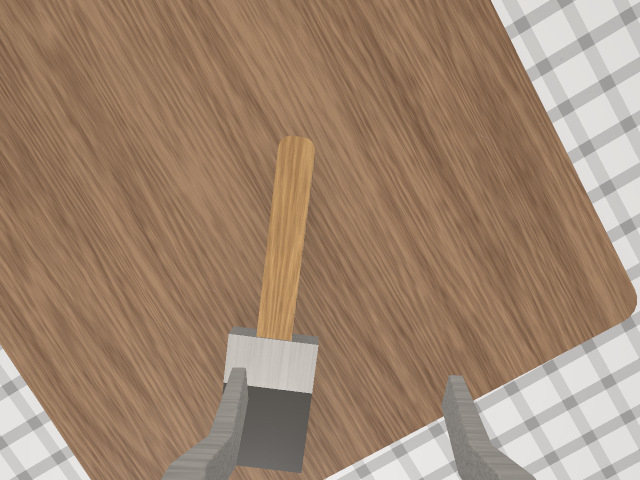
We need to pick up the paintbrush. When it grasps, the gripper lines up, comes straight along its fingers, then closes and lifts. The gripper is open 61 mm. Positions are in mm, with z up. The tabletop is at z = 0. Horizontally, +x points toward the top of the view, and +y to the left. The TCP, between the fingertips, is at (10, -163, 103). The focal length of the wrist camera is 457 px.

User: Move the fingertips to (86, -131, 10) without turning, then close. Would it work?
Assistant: Yes

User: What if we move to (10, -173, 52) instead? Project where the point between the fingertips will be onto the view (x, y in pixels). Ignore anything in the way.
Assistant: (363, 334)

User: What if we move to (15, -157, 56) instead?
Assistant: (325, 324)

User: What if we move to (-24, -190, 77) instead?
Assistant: (413, 442)

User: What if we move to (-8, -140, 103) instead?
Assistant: (271, 443)

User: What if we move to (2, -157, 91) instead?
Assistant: (326, 393)

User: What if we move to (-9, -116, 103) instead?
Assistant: (194, 445)

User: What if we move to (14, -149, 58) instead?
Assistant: (306, 330)
